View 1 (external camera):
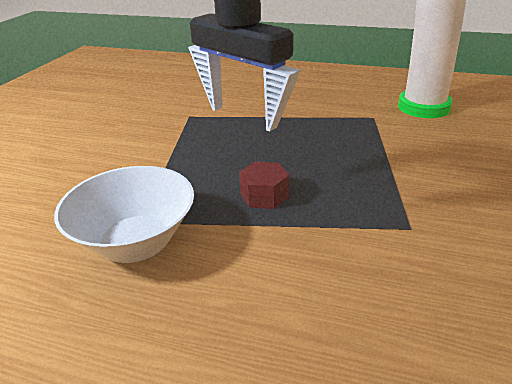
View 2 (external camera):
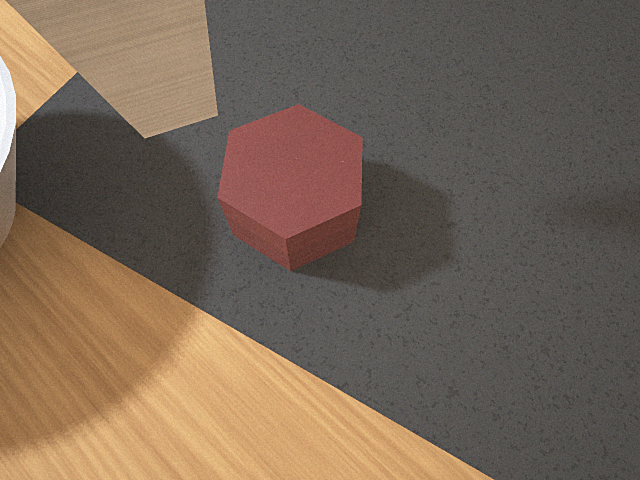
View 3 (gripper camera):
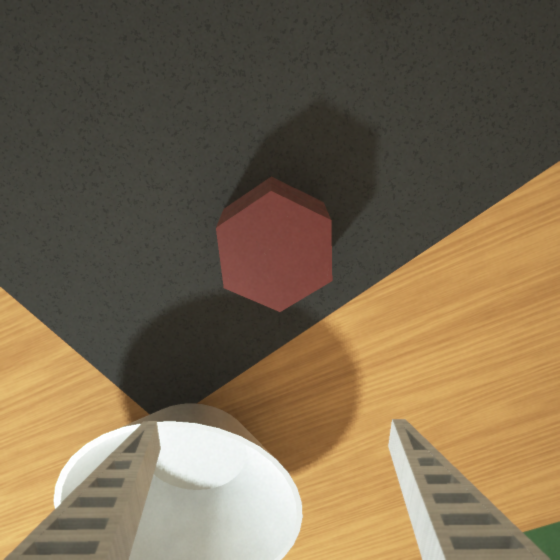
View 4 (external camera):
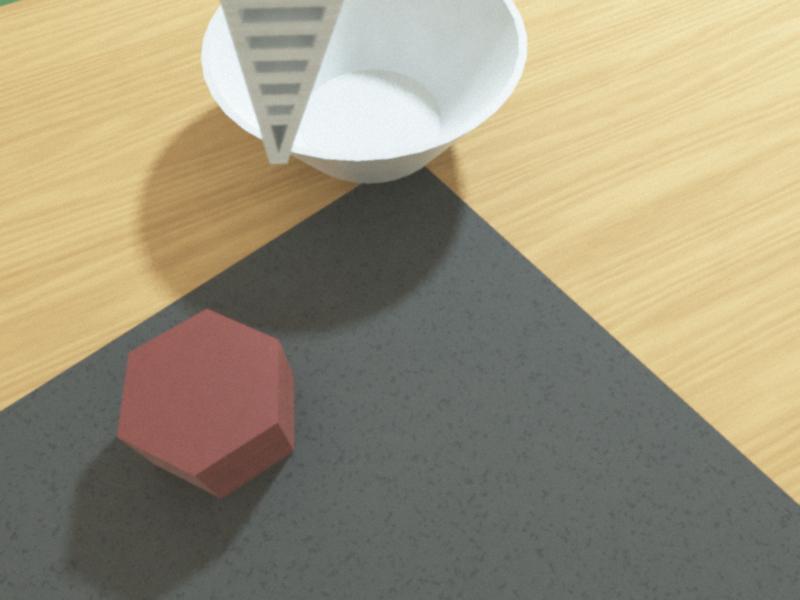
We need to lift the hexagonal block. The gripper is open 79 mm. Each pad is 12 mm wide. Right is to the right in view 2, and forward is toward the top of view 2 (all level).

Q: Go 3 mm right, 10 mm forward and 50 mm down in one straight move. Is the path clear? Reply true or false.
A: true
